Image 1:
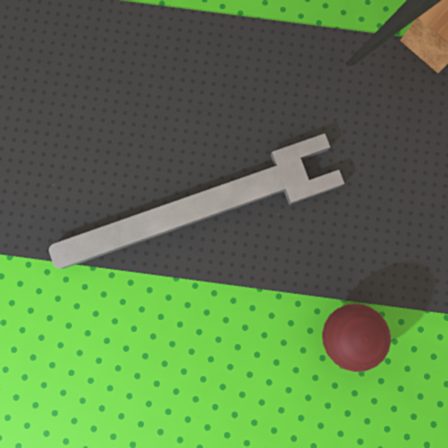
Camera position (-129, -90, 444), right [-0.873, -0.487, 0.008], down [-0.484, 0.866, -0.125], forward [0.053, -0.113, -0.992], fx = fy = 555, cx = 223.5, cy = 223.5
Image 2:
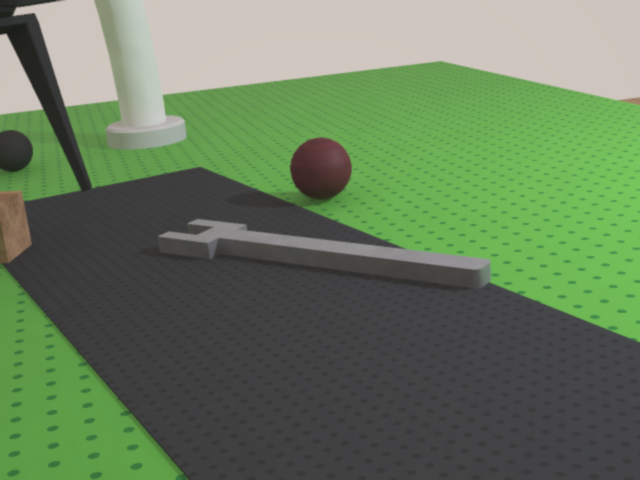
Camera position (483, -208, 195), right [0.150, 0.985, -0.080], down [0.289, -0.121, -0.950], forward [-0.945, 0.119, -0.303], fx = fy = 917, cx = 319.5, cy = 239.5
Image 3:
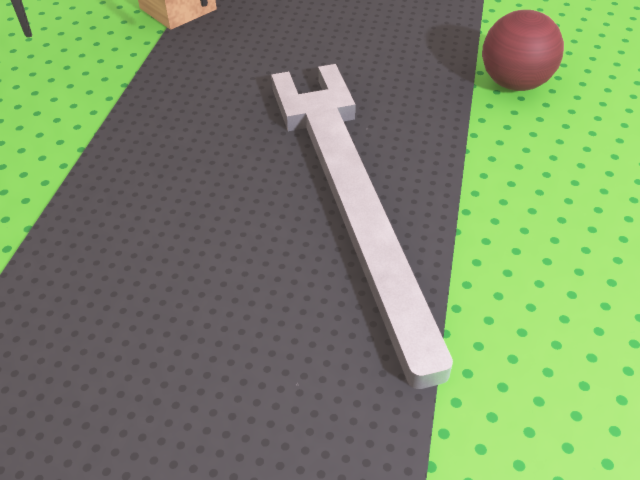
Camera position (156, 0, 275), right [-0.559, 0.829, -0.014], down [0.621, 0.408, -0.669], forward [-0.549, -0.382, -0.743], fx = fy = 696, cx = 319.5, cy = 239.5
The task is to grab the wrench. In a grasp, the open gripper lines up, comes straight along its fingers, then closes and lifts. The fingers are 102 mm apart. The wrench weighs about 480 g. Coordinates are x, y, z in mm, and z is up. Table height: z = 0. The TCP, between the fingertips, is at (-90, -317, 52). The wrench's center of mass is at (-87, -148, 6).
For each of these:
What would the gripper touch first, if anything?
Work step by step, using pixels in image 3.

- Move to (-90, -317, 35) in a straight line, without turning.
Path of the gripper's tip: (119, 20) to (125, 45)
Height above the table: 52 mm to 35 mm
Nothing is in the way.
Answer: Nothing
